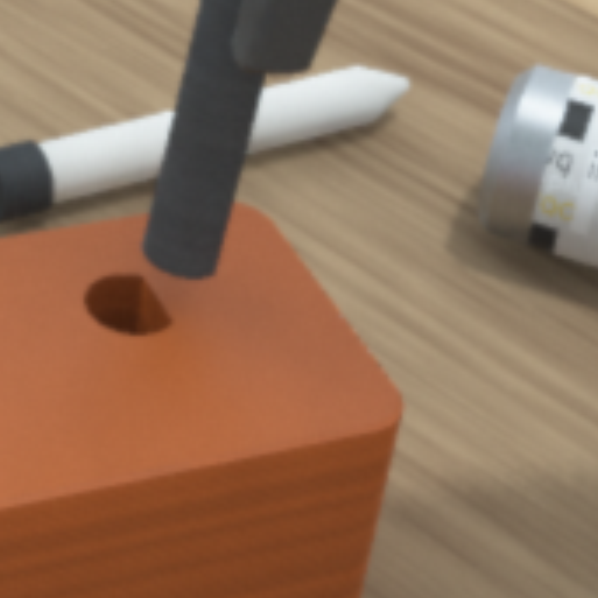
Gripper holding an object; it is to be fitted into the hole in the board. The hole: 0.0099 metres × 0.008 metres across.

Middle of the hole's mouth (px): [131, 303]
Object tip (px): [182, 255]
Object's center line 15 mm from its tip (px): [212, 133]
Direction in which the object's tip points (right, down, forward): [-0.15, 0.88, 0.45]
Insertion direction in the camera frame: [-0.05, 0.85, 0.52]
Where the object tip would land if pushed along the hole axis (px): [176, 295]
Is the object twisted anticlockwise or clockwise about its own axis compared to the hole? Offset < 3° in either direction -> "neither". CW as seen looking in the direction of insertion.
Clockwise
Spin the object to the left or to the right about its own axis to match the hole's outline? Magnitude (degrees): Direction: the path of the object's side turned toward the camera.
9° right
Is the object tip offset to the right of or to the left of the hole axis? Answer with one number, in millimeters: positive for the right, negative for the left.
+4
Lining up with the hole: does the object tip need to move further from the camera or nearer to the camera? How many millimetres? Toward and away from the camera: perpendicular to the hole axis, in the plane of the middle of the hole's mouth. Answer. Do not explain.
3 mm nearer
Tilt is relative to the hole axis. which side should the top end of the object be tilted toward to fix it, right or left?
left
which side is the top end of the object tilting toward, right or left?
right
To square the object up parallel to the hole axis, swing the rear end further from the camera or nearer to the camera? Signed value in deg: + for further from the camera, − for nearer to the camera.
-5
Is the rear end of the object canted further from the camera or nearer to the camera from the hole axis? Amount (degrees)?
5° further
